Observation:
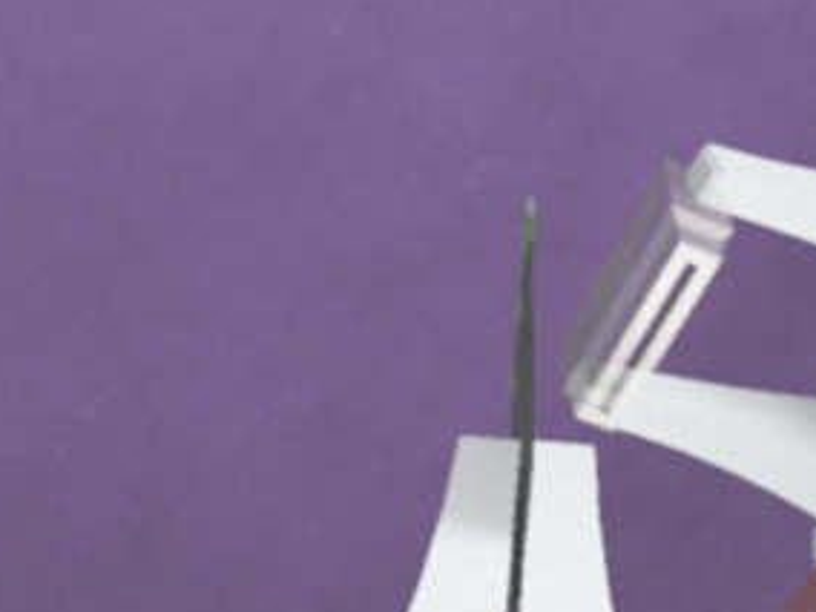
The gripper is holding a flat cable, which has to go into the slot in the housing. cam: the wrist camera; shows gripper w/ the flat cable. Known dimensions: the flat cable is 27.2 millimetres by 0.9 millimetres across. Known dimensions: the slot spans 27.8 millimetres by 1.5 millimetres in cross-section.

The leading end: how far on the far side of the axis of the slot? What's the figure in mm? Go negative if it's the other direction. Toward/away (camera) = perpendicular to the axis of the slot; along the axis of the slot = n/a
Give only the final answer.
-15.3
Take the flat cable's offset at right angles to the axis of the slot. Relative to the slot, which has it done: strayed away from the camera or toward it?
toward
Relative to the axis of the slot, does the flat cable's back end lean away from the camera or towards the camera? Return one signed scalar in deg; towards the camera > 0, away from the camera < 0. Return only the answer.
-1
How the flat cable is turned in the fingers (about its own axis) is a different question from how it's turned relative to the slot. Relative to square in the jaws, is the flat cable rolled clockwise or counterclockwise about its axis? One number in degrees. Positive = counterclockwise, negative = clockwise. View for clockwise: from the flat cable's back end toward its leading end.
0
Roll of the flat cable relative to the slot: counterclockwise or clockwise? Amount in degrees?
Counterclockwise, 21 degrees
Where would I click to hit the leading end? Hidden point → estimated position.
[522, 293]
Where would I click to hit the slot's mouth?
[645, 341]
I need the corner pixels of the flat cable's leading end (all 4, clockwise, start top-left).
[526, 200], [534, 200], [518, 379], [511, 379]
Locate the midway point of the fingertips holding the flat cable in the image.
[525, 463]
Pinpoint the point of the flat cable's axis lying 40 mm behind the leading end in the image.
[520, 517]
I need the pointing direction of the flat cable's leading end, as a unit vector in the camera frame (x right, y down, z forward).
[-0.01, -0.45, 0.89]
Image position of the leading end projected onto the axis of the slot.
[649, 393]
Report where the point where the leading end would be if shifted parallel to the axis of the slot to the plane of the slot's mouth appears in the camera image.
[526, 246]
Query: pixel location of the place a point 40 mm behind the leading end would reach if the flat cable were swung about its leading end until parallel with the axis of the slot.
[501, 511]
